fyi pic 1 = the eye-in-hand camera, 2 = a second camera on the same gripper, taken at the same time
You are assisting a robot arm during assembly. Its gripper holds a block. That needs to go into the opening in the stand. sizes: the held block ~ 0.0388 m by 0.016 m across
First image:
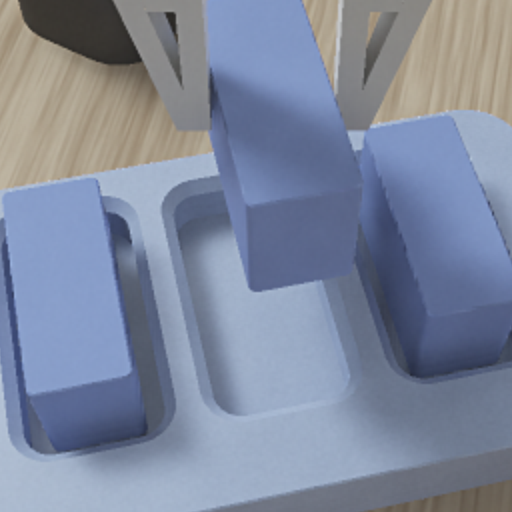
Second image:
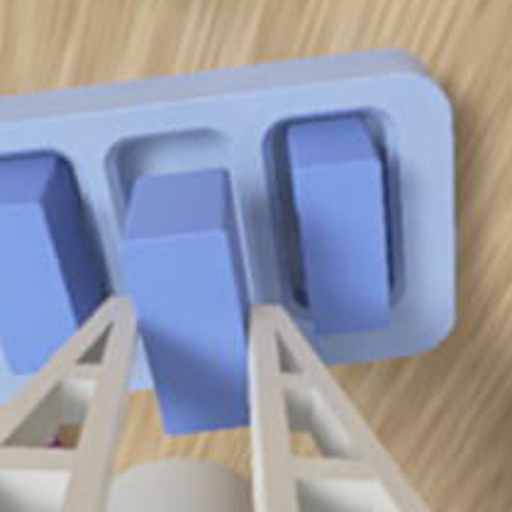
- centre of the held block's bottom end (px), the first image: [273, 183]
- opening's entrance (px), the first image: [257, 284]
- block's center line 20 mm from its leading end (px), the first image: [273, 90]
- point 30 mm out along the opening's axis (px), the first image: [254, 169]
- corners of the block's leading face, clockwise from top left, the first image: [200, 101], [294, 85], [354, 274], [249, 294]
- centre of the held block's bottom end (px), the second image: [200, 266]
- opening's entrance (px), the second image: [188, 240]
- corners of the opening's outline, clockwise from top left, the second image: [109, 148], [227, 133], [257, 321], [154, 334]
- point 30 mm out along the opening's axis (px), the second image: [178, 336]
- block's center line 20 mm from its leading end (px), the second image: [194, 339]
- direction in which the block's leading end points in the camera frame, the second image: [-0.06, -0.45, 0.89]
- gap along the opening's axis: 18.6 mm
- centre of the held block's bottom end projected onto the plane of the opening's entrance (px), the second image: [203, 213]
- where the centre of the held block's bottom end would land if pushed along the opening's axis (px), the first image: [273, 252]

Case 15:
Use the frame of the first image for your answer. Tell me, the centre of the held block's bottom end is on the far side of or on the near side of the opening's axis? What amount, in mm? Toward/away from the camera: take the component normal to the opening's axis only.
far side, 6.7 mm

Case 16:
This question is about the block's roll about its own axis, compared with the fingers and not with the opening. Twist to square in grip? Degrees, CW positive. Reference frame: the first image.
+13°

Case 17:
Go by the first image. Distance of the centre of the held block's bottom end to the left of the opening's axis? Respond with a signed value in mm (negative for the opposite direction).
-2.8

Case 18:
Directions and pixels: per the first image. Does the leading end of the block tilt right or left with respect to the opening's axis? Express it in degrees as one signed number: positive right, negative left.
0

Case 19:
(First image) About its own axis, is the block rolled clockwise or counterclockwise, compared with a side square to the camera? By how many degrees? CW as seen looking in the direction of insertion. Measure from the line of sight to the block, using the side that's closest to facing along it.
counterclockwise, 13°
